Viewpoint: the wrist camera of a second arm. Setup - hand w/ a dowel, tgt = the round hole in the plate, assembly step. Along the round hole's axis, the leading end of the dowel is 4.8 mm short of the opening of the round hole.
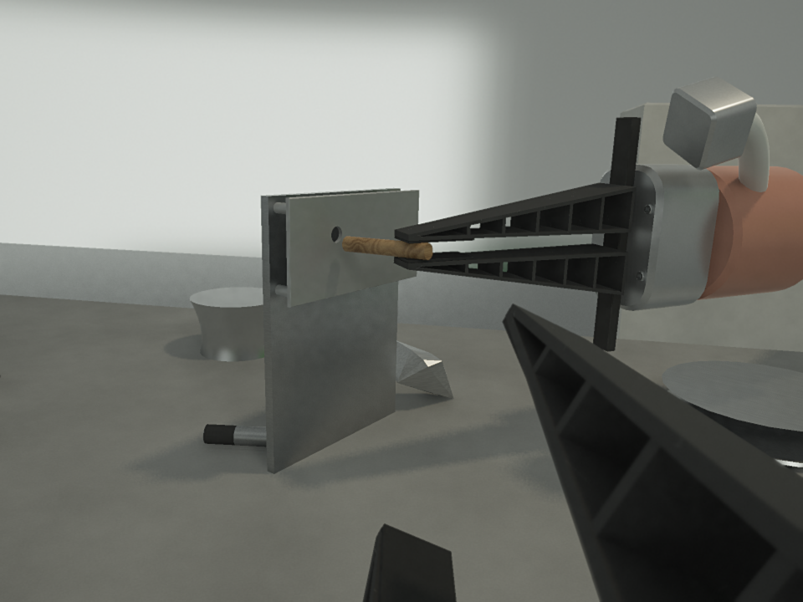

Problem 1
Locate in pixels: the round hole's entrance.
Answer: (336, 234)
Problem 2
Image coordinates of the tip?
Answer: (347, 243)
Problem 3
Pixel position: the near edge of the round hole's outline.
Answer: (331, 233)
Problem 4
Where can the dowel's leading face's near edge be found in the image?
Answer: (342, 243)
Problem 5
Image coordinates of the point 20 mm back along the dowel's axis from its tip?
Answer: (380, 247)
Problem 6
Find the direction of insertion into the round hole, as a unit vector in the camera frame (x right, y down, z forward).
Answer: [-0.81, -0.16, 0.56]
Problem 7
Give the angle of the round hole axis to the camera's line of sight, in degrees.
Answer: 49
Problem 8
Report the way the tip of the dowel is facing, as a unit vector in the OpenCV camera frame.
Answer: [-0.83, -0.13, 0.54]
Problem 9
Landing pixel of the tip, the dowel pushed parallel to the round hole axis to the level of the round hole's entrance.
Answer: (339, 242)
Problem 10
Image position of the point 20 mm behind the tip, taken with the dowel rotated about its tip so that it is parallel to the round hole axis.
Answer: (380, 248)
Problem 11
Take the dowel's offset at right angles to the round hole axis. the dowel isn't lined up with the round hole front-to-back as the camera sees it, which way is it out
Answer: back, away from the camera
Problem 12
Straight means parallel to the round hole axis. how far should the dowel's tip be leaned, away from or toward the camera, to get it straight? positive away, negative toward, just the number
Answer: +2°
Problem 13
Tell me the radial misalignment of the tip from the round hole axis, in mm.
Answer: 4.6
